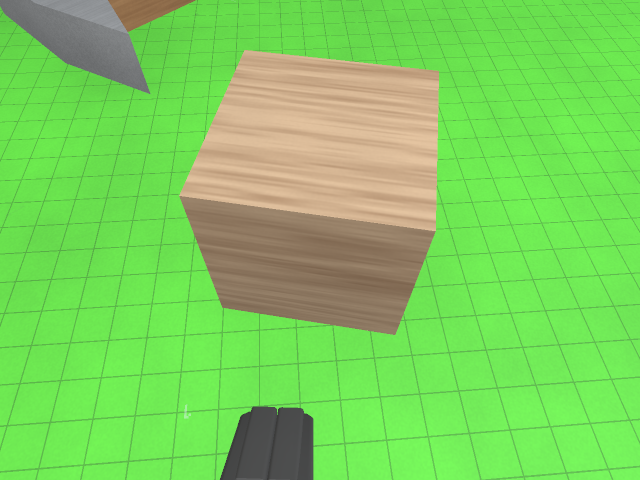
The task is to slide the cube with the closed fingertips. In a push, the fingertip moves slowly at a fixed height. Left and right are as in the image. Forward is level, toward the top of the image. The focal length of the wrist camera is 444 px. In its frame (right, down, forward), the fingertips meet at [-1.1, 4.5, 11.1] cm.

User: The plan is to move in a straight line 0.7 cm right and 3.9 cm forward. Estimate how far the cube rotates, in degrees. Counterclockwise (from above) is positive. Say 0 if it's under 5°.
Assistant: 0
